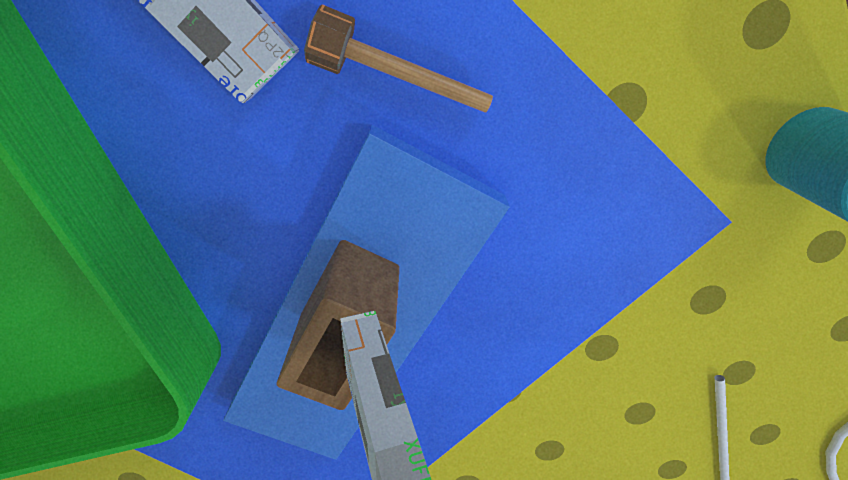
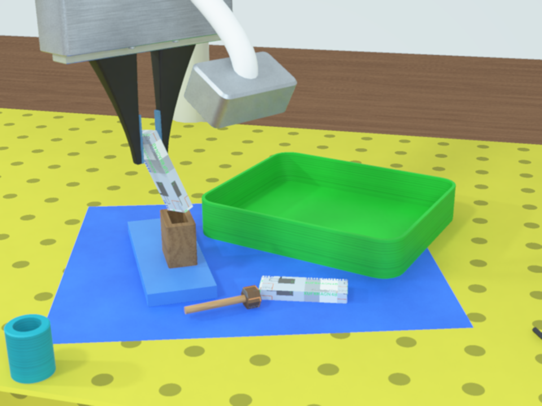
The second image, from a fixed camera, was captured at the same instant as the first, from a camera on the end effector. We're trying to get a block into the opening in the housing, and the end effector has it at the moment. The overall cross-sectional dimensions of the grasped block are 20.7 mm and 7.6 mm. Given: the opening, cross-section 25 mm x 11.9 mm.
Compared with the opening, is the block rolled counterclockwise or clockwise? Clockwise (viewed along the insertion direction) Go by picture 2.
counterclockwise
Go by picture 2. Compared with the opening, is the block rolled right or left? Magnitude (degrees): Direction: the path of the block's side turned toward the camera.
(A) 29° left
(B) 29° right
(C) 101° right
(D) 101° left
B
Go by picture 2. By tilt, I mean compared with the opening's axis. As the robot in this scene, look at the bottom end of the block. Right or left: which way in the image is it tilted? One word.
right
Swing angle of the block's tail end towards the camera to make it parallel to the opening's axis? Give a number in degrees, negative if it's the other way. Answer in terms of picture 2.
-1
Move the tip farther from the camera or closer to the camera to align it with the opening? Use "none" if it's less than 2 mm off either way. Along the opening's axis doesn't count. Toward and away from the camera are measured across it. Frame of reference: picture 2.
farther
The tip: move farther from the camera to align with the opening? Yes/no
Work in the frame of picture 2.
yes
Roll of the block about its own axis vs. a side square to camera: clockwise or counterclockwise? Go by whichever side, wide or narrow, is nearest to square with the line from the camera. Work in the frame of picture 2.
counterclockwise
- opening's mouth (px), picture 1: (333,359)
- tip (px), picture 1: (359,343)
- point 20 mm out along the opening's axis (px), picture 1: (320,417)
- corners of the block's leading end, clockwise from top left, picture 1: (342,317), (372,311), (375,366), (348,372)
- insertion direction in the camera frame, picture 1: [-0.02, -0.45, 0.89]
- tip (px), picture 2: (180,208)
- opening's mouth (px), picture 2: (177,216)
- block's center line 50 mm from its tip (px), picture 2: (149,146)
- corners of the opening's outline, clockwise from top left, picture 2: (166,210), (182,209), (188,222), (171,223)
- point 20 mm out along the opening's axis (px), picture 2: (176,190)
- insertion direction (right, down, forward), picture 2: [0.00, 0.93, 0.37]
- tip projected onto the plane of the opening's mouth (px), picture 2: (181,226)
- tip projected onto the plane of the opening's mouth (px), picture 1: (365,308)
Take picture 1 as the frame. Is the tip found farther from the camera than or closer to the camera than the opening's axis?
closer
